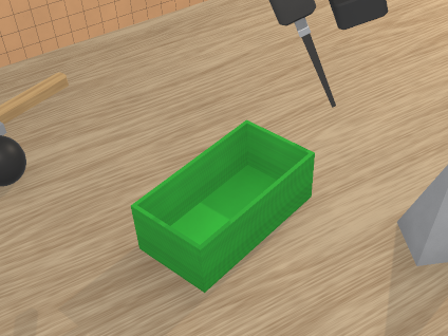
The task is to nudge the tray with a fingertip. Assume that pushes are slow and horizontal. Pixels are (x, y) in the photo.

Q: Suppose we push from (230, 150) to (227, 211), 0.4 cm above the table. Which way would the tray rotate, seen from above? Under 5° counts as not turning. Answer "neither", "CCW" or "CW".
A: CW
